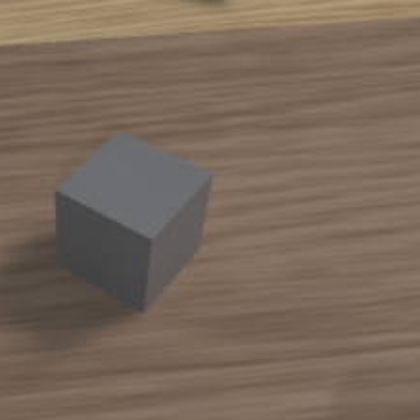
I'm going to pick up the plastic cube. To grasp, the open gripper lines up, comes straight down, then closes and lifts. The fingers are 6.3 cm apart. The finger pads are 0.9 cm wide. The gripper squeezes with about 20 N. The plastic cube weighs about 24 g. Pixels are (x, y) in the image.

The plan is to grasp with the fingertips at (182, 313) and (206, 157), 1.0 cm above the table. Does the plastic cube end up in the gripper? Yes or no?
No
